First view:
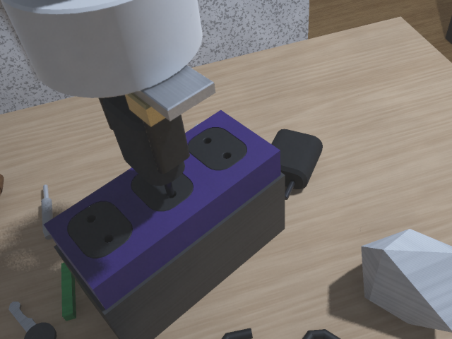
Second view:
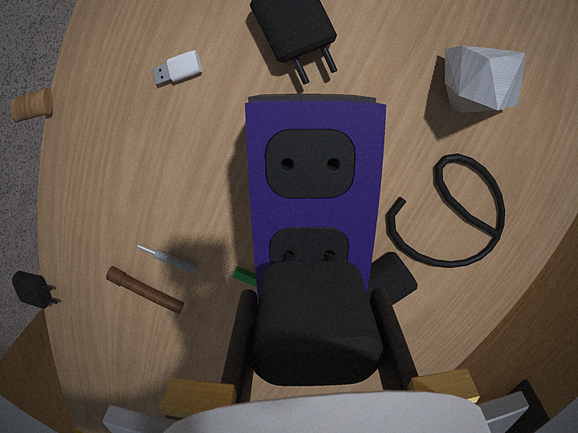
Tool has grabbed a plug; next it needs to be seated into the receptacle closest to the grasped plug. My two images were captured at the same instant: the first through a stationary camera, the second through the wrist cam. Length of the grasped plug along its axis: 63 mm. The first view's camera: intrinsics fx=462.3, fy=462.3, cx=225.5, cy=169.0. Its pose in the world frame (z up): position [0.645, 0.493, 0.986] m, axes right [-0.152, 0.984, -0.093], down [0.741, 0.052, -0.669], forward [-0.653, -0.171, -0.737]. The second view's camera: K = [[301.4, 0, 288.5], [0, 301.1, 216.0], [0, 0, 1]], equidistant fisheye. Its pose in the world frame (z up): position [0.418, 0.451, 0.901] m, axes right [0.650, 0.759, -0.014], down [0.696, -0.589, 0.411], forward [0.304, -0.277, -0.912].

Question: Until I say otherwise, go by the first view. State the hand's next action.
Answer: It's lined up and straight, so push it straight in.
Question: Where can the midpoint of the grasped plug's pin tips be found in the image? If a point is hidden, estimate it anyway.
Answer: (161, 184)
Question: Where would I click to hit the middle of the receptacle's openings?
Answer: (161, 185)
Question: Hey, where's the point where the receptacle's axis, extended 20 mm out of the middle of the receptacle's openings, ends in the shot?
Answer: (154, 162)
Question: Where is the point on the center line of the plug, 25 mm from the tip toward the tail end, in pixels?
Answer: (152, 155)
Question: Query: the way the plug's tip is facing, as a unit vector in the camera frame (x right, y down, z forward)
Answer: [0.10, 0.67, 0.74]
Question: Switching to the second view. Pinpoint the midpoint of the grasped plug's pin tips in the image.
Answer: (309, 257)
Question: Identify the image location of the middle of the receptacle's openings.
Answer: (309, 255)
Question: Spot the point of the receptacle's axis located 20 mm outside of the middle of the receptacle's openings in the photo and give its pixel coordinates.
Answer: (311, 281)
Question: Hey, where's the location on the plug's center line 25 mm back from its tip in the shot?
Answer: (312, 291)
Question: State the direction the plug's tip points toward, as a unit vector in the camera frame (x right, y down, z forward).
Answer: [0.01, -0.41, 0.91]
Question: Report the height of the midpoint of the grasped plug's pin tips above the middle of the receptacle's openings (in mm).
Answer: 1 mm
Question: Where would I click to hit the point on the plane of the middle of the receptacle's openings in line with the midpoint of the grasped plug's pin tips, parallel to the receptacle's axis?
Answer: (309, 256)
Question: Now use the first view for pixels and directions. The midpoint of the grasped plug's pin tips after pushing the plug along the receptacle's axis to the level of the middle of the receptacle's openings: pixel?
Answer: (161, 186)
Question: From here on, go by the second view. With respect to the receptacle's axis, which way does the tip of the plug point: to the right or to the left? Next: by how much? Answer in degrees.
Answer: 0°
